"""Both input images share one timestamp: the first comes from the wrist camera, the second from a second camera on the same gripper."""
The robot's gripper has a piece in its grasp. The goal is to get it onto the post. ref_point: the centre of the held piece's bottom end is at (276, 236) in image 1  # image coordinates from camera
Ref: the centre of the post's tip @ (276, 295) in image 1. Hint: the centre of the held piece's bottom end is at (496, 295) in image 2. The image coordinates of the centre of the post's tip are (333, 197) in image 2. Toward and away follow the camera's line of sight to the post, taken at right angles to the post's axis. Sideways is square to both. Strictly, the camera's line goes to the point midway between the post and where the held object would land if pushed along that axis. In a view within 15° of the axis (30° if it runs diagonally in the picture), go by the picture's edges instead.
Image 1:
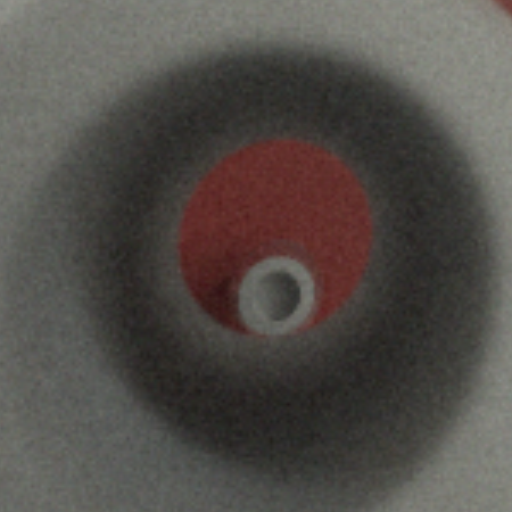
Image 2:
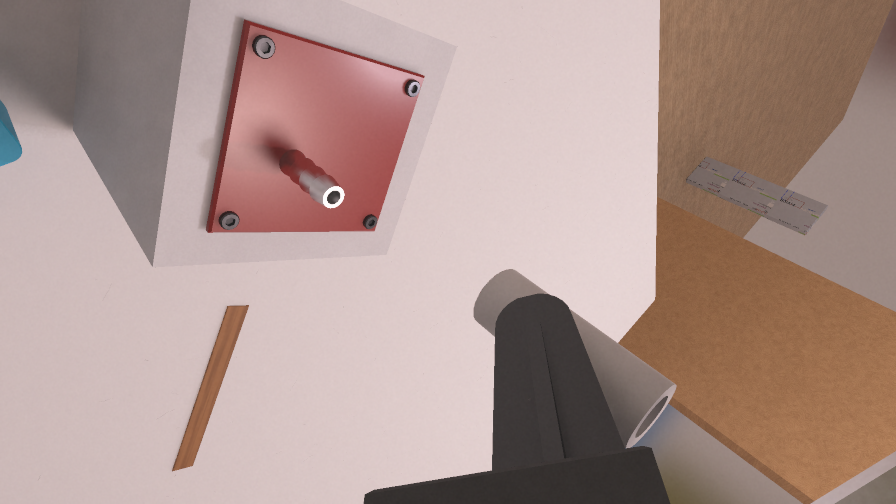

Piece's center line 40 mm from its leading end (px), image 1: (265, 278)
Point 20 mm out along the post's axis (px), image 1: (274, 311)
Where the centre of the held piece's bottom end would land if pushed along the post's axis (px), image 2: (351, 183)
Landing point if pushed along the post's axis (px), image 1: (281, 221)
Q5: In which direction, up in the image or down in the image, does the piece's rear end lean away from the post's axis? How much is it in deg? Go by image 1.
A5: 0°
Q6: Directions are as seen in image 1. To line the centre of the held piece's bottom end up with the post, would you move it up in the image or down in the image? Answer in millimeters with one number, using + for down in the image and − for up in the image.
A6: 7
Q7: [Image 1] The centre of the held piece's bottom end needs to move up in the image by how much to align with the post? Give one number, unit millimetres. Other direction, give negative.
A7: -7
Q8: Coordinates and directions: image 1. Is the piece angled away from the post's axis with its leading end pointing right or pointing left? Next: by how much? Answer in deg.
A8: 0°
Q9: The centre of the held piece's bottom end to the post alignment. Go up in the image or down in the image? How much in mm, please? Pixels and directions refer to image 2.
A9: Down, 7 mm
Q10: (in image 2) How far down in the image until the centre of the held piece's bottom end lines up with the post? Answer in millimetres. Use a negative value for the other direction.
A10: 7
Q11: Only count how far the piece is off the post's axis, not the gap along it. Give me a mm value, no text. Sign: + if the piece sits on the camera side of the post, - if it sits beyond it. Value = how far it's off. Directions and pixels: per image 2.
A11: -2
